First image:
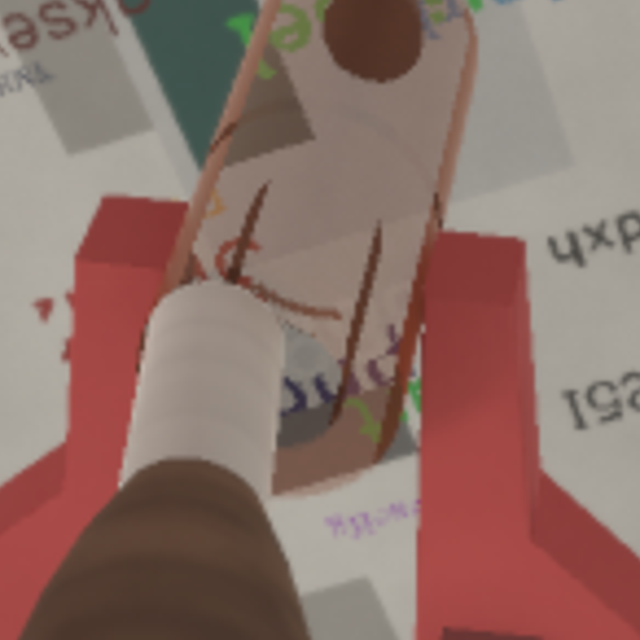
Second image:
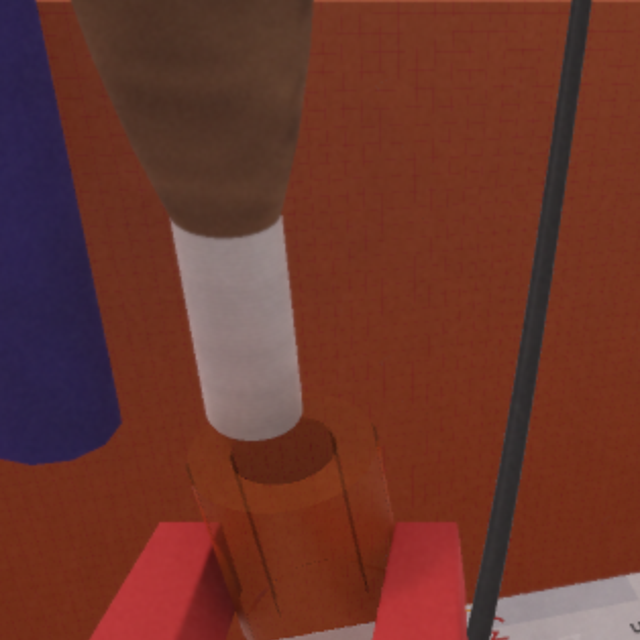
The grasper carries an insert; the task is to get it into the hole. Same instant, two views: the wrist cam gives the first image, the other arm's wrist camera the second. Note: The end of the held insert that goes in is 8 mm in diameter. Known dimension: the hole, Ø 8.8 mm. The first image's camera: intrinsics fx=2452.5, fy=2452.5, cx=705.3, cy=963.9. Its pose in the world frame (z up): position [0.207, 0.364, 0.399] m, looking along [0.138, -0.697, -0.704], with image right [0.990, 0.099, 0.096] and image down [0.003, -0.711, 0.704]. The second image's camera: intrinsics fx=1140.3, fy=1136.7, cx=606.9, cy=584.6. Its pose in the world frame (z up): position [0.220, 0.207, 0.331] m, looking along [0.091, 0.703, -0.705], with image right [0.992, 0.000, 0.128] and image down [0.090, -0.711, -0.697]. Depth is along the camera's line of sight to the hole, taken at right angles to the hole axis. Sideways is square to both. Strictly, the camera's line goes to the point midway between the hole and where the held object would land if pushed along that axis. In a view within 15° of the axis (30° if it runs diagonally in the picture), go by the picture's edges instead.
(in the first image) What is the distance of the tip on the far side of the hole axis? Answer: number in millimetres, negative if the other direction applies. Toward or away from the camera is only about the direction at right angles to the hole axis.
-2.6
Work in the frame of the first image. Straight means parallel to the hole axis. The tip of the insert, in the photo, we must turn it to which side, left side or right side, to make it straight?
right
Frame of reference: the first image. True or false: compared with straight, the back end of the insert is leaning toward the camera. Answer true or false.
true
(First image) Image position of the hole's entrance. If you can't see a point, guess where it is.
(270, 385)
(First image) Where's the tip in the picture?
(217, 339)
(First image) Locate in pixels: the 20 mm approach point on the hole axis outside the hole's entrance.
(212, 585)
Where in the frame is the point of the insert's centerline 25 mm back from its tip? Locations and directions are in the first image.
(181, 591)
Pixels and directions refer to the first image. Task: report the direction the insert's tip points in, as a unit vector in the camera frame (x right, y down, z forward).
[-0.07, -0.70, 0.71]
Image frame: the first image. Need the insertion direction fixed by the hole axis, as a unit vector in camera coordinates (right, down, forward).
[0.03, -0.71, 0.70]
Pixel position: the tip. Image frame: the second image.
(255, 413)
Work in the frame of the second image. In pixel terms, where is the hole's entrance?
(283, 449)
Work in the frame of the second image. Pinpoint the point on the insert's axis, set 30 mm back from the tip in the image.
(203, 57)
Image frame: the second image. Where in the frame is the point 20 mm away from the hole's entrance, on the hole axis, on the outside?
(226, 235)
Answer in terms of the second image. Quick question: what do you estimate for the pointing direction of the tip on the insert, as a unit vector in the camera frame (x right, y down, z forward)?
[-0.10, 0.70, 0.70]
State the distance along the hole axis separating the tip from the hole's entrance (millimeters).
1.1 mm
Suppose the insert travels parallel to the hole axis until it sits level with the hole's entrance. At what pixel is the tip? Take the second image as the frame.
(258, 423)
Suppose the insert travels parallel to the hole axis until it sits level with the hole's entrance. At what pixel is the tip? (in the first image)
(220, 329)
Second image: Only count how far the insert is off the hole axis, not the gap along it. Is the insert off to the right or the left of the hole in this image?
The left
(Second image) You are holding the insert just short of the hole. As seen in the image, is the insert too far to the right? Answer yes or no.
No
